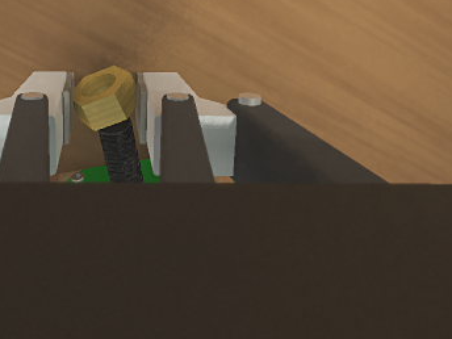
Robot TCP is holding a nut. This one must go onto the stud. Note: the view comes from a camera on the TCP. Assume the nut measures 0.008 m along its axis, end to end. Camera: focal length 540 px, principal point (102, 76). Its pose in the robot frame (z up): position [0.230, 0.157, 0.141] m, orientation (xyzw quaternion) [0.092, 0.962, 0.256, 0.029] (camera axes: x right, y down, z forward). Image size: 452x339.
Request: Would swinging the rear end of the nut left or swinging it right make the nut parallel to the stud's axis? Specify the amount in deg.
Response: 13 degrees right

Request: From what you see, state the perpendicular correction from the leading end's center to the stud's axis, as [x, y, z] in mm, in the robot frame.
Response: [0.0, 0.0, 0.0]

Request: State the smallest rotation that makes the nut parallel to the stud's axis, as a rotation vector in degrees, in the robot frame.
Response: [-2, 0, -13]

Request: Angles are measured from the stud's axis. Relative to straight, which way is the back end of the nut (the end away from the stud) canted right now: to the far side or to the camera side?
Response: Far side

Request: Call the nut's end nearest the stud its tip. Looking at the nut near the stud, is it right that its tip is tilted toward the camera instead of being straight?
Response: Yes

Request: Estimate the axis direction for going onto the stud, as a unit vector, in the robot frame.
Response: [0.00, 1.00, 0.00]

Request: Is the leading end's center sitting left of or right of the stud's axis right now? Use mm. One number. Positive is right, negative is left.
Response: 0
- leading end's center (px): (111, 109)
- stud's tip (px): (114, 123)
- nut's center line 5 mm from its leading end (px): (103, 95)
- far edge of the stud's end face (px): (112, 114)
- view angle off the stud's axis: 56 degrees
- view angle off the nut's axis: 61 degrees
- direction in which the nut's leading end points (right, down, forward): [0.41, 0.81, 0.43]
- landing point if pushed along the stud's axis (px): (114, 123)
